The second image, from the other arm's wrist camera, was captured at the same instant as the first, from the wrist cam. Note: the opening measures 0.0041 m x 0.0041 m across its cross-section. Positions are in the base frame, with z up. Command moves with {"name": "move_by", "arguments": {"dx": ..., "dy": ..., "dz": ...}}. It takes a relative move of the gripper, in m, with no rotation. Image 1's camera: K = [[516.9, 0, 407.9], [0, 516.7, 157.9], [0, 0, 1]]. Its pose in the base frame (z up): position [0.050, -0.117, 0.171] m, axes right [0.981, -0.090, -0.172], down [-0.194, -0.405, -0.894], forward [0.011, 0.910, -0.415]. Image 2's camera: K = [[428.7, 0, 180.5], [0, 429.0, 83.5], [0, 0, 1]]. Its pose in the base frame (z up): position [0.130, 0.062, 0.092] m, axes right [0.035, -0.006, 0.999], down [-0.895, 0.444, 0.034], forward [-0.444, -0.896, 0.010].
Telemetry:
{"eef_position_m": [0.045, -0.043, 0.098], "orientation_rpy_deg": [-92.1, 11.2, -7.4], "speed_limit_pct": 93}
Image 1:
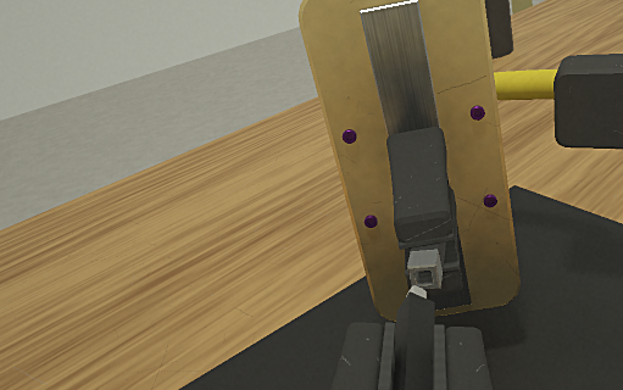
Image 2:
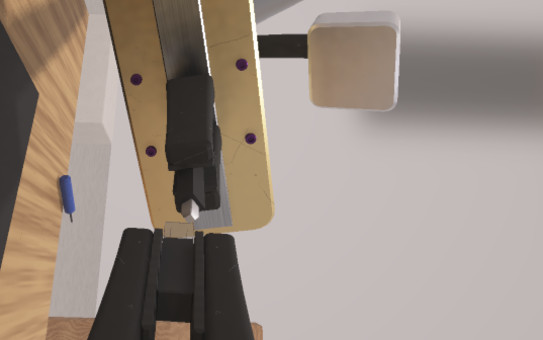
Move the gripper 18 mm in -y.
{"name": "move_by", "arguments": {"dx": 0.000, "dy": -0.018, "dz": 0.000}}

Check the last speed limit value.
93%
